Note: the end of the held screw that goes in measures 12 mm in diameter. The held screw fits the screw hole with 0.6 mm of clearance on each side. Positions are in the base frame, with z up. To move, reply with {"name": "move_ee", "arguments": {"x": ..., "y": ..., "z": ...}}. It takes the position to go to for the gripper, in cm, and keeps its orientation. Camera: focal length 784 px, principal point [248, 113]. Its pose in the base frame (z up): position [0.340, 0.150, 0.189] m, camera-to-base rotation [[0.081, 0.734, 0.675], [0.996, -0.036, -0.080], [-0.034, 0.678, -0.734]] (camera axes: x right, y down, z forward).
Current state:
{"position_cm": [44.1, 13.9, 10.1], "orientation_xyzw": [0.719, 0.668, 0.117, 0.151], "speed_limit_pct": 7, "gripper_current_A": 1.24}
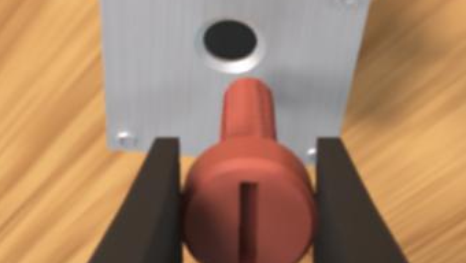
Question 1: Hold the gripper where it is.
{"name": "move_ee", "arguments": {"x": 44.1, "y": 13.9, "z": 10.1}}

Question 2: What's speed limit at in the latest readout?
7%
